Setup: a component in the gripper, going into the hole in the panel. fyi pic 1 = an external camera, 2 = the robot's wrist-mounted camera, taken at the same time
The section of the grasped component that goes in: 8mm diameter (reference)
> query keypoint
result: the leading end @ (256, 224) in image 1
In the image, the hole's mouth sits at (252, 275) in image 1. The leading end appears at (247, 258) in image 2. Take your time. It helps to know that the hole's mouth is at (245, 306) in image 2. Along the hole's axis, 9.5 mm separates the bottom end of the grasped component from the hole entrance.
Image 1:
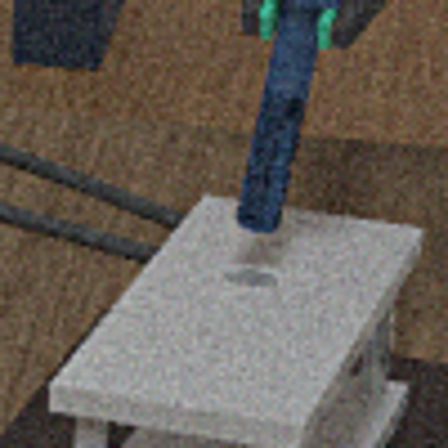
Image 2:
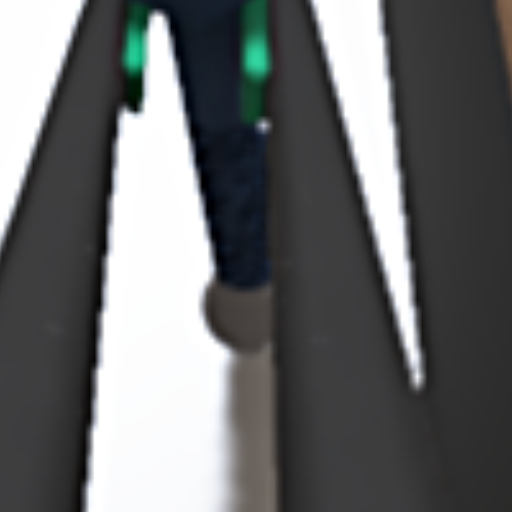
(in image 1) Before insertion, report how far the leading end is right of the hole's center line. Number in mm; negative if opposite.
0.1
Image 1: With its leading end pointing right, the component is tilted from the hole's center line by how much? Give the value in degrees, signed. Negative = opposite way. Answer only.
-7.2
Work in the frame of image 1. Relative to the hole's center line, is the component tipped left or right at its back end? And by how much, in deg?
Right, 7.2 degrees
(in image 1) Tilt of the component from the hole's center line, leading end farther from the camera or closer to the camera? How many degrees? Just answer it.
Farther, 5.6 degrees
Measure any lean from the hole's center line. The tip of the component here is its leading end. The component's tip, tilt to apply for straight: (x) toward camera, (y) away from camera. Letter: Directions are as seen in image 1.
x
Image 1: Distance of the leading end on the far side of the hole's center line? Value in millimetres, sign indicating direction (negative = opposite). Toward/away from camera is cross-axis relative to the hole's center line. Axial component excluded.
0.0
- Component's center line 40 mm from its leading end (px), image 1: (304, 11)
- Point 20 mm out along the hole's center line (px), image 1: (260, 165)
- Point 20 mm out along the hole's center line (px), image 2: (252, 200)
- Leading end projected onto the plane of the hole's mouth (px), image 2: (244, 306)
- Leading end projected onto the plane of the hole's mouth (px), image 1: (252, 275)
